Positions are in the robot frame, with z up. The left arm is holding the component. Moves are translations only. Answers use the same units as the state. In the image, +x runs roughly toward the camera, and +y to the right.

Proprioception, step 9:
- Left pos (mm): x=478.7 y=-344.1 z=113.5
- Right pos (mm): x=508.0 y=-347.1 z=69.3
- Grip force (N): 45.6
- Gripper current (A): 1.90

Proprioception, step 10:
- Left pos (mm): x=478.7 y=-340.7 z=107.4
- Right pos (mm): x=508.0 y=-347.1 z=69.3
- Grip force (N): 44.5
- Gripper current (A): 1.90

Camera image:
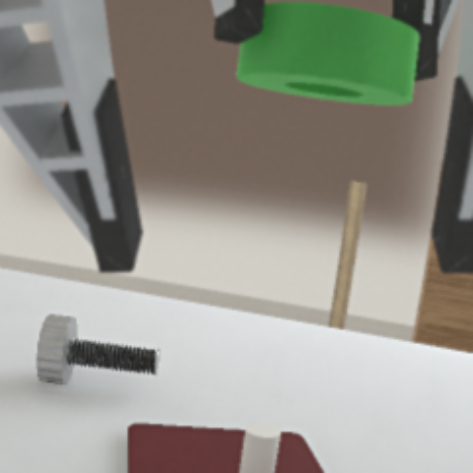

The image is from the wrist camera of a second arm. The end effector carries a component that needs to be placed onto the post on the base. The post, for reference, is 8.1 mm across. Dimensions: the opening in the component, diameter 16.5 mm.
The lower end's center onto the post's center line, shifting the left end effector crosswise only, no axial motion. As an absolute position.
x=476.6 y=-343.2 z=107.4

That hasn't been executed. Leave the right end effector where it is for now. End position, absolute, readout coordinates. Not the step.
x=508.0 y=-347.1 z=69.3

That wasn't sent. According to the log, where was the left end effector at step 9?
x=478.7 y=-344.1 z=113.5
